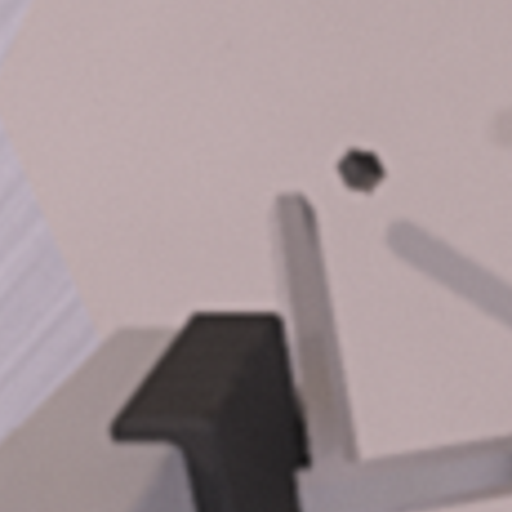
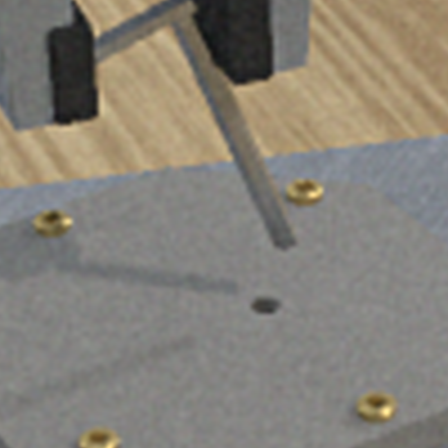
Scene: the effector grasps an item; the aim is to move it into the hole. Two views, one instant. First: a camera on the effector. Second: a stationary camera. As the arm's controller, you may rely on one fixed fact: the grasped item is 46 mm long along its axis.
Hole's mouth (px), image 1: [361, 171]
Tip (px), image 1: [290, 210]
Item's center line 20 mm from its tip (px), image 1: [307, 318]
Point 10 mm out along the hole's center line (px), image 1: [334, 212]
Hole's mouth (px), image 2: [265, 305]
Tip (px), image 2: [287, 242]
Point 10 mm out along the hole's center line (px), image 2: [263, 249]
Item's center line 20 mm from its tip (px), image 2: [239, 138]
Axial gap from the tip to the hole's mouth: 10 mm
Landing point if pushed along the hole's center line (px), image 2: [290, 300]
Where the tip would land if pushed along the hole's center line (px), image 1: [321, 168]
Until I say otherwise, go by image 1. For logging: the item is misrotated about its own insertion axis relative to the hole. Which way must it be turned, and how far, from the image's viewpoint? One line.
clockwise 12 degrees
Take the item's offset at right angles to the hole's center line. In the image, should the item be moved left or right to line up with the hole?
Right
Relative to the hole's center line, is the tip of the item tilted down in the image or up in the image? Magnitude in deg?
3° up
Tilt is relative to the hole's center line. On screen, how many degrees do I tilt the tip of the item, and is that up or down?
3°, down
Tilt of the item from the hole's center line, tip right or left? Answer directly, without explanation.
Left
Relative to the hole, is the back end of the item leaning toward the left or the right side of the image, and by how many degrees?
Toward the right side, 18 degrees
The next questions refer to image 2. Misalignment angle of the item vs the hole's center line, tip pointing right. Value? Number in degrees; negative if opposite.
18
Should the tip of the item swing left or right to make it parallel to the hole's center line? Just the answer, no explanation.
Left
